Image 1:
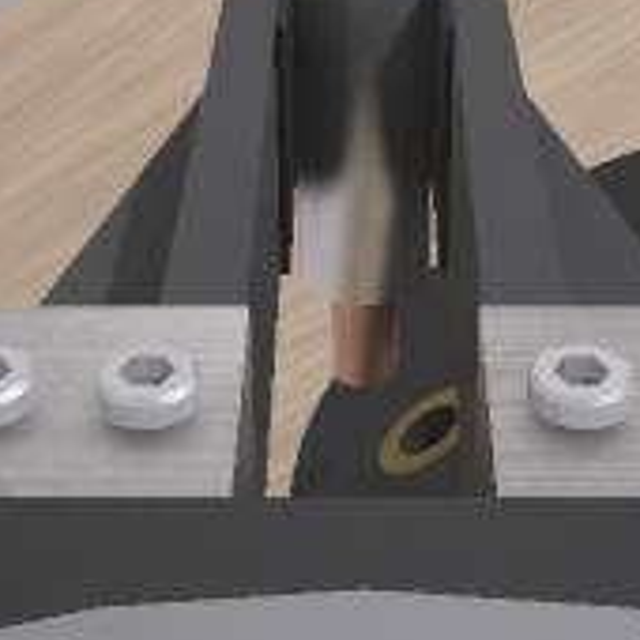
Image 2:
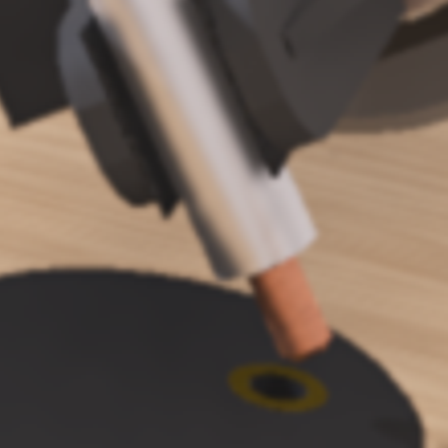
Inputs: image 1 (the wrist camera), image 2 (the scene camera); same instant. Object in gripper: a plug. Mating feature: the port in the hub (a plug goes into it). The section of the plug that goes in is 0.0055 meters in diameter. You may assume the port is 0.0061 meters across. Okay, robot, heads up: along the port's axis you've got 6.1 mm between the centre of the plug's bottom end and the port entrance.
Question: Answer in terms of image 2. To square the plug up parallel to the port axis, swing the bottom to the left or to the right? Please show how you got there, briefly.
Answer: Bottom at (309, 351)
30 mm back along its center line: (189, 85)
If it were straight, that would be at (362, 80)
The difference has a component of 169.6 px to the left
At about 10.12 px/mm, that's 169.6 / 10.12 = 16.8 mm
Its top leans asin(16.8 / 30) = 34° that way, so its bottom points to the right
So: Left
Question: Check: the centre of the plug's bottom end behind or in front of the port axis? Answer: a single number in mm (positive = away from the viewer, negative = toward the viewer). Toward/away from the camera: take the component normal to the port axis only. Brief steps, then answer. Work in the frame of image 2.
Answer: Image 2: bottom at (309, 351), port at (278, 387)
Image 1: bottom at (364, 376), port at (428, 430)
Let g be the gap along the axis, d the offset away from image 2's camera, and s the offset to the right in image 2
s ≈ 2.4 mm
In image 2 it looks 4.2 mm out along the axis: 0.9 g + 0.44 d = 4.2
In image 1 it looks 7.0 mm out along the axis: 0.89 g - 0.44 d + 0.12 s = 7.0
Solving: g = 6.1 mm, d = -2.9 mm
So: -2.9
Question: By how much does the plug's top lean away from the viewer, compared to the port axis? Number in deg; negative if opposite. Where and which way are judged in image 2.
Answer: 8
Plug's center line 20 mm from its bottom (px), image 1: (364, 175)
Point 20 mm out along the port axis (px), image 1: (294, 258)
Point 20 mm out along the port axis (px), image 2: (312, 211)
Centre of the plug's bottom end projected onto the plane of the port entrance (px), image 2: (299, 404)
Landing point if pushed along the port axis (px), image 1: (403, 426)
